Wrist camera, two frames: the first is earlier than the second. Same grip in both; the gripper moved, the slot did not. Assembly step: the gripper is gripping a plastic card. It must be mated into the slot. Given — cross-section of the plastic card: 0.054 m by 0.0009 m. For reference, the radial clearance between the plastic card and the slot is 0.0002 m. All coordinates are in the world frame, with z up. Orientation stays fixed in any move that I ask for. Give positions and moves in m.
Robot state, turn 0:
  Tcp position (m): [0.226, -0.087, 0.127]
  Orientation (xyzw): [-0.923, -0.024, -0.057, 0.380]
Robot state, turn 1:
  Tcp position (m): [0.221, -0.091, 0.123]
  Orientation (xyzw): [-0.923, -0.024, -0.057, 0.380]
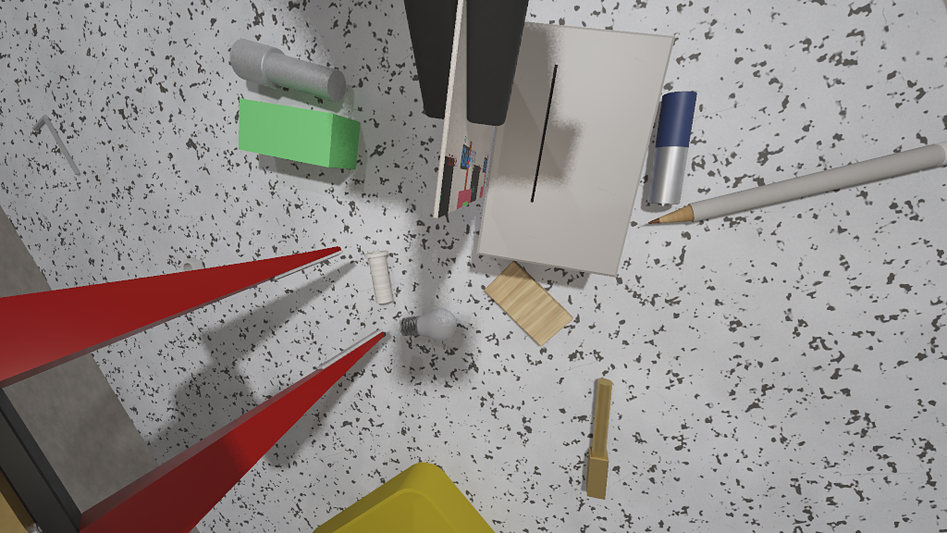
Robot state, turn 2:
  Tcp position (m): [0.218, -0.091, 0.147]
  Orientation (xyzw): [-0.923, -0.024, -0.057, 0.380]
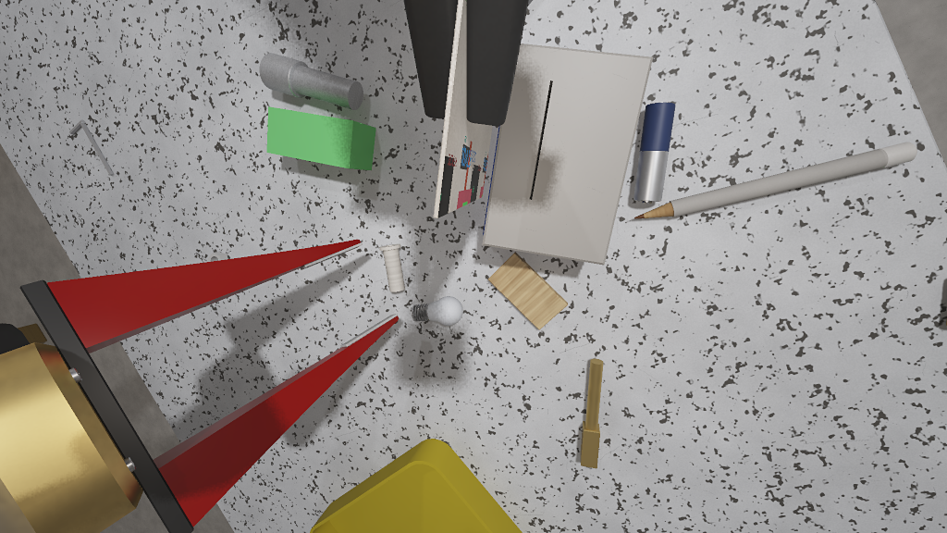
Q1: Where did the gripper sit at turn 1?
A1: [0.221, -0.091, 0.123]
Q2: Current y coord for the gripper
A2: -0.091 m
